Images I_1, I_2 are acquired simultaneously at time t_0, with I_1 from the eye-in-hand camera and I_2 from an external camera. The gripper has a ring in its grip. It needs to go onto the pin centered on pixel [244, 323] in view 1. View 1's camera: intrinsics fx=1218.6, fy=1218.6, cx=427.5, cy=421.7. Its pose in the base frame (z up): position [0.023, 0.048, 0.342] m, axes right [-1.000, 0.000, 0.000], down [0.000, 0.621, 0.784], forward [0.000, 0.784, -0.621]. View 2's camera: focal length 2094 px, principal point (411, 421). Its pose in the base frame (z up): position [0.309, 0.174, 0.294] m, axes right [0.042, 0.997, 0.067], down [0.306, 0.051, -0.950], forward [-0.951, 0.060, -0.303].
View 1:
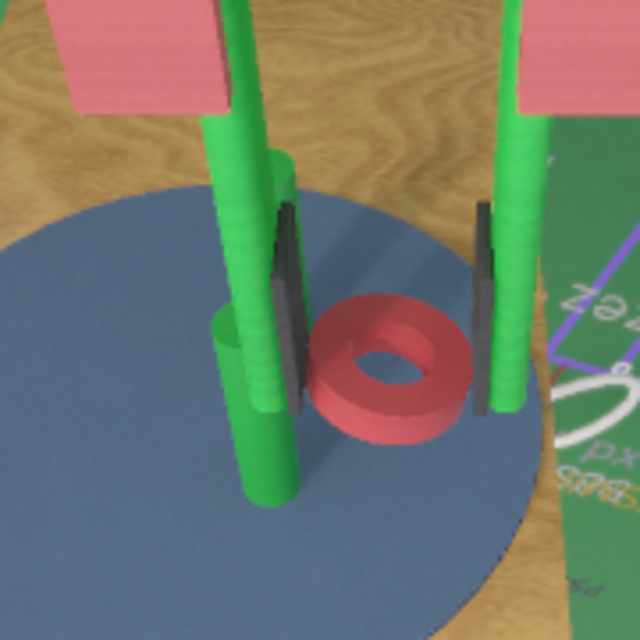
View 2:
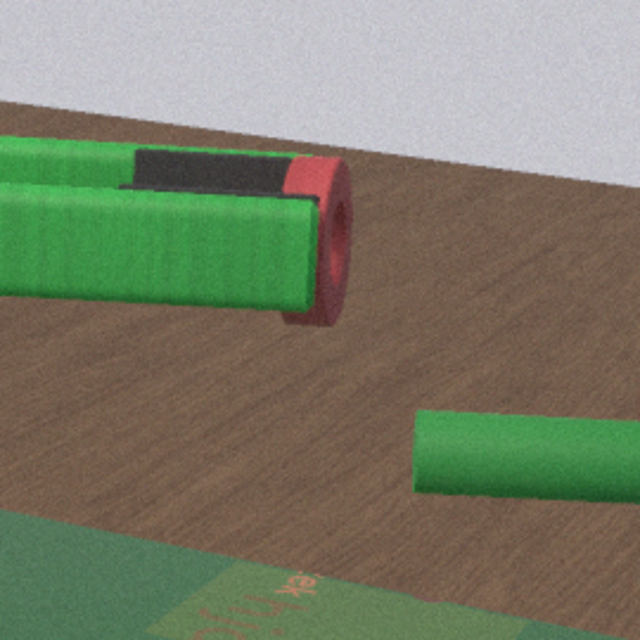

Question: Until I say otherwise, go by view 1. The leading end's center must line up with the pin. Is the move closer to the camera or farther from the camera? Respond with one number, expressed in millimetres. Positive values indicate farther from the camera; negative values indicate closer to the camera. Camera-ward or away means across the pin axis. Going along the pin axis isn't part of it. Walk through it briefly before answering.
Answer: View 1: leading end at (385, 382), pin at (244, 323)
View 2: leading end at (338, 243), pin at (415, 451)
Let g be the gap along the axis, d the offset away from view 1's camera, and s the offset to the right in view 1
s ≈ 19.9 mm
In view 1 it looks -11.3 mm out along the axis: 0.69 g + 0.72 d - 0.05 s = -11.3
In view 2 it looks 11.9 mm out along the axis: 1.0 g + 0.01 d + 0.06 s = 11.9
Solving: g = 11.0 mm, d = -24.8 mm
So: 24.8

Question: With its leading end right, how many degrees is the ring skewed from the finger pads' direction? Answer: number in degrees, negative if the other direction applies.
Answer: -11

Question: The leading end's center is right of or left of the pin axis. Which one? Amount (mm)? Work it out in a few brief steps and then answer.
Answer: Leading end at (385, 382), pin at (244, 323)
Gap along the axis ≈ 11.0 mm
Pushed straight on, it lands at (387, 430)
Its miss has a component of 129.7 px right
Scale that way ≈ 6.5 px/mm
Offset = 129.7 / 6.5 = 20.0 mm
So: 20.0 mm right

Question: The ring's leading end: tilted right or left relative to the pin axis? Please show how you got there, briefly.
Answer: Leading end at (385, 382)
10 mm back along its center line: (397, 333)
If it were straight, that would be at (383, 334)
The difference has a component of 13.9 px right
At about 7.37 px/mm, that's 13.9 / 7.37 = 1.9 mm
Its rear end leans asin(1.9 / 10) = 11° that way, so its leading end points left
So: Left
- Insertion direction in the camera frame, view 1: [0.00, 0.62, 0.78]
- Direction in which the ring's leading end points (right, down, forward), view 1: [-0.19, 0.63, 0.75]
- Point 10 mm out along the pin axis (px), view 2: (338, 447)
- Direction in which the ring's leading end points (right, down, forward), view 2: [0.99, 0.08, -0.13]
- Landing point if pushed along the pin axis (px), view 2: (418, 247)
